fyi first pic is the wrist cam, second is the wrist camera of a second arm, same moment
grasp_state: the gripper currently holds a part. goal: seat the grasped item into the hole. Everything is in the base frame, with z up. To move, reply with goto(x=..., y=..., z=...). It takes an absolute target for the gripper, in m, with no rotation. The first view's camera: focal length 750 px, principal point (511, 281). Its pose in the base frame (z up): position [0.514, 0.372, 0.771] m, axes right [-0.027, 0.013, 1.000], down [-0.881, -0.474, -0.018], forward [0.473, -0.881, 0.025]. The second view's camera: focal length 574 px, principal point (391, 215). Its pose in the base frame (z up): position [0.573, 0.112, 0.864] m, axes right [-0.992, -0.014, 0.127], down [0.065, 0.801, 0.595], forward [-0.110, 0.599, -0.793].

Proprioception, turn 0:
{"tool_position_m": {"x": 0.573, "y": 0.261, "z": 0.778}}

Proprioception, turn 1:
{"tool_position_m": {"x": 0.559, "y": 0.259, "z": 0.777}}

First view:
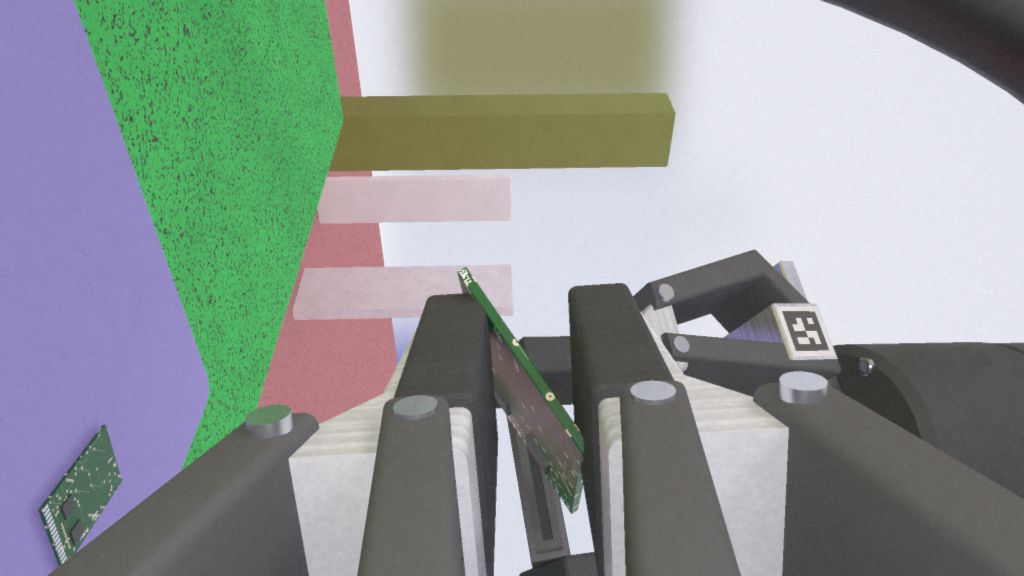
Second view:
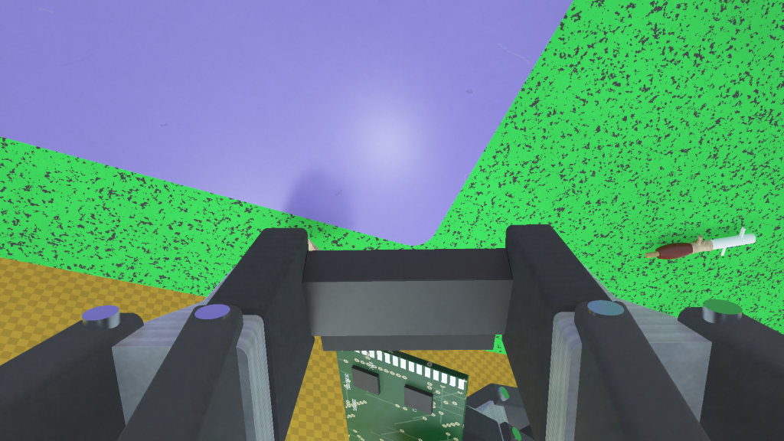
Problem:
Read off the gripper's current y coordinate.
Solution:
0.259
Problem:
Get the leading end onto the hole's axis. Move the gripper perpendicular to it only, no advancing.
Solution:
goto(x=0.557, y=0.259, z=0.778)
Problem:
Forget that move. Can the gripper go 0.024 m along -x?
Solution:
goto(x=0.535, y=0.259, z=0.777)
